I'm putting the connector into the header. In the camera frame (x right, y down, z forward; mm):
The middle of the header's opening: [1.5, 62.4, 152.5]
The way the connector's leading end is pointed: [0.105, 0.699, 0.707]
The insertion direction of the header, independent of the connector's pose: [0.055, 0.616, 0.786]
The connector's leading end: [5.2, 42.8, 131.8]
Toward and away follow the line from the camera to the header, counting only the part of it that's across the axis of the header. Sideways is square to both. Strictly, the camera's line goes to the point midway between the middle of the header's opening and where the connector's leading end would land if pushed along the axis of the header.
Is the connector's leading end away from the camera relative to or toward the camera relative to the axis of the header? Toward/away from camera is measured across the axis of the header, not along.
Away

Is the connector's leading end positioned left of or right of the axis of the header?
Right

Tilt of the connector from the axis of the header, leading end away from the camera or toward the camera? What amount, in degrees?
7° toward

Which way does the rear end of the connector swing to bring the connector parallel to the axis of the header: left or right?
Right
